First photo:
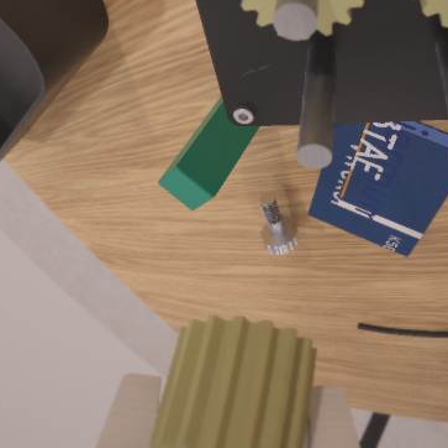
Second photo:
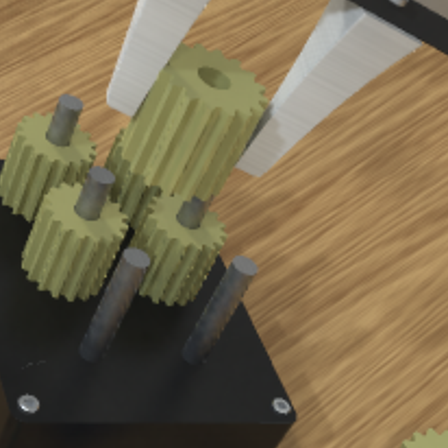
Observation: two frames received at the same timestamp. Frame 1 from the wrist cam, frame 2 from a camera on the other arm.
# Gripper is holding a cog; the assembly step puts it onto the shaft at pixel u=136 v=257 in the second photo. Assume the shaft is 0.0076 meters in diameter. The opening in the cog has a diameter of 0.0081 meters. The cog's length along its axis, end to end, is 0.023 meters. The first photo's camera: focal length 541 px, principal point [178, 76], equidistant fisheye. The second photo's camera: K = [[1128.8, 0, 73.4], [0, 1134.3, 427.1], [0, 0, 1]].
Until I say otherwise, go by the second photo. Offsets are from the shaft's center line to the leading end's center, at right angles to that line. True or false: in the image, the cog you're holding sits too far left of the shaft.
True
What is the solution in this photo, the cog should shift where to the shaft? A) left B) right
B
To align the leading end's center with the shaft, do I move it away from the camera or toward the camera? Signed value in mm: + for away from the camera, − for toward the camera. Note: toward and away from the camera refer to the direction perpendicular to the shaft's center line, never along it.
+14.2
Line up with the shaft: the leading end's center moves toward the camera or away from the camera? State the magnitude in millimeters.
away, 14.2 mm
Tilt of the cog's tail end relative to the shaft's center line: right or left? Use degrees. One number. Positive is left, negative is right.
-0.9
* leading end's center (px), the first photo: [247, 344]
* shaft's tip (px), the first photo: [314, 157]
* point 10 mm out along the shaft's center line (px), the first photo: [310, 194]
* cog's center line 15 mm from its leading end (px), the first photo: [232, 419]
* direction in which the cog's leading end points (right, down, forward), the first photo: [0.23, -0.64, 0.73]
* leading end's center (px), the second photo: [172, 164]
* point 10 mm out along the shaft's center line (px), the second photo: [150, 228]
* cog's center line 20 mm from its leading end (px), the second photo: [207, 91]
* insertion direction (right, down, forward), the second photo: [-0.32, 0.63, 0.71]
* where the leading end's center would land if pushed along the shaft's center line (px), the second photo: [115, 284]
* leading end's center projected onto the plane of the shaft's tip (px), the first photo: [276, 189]
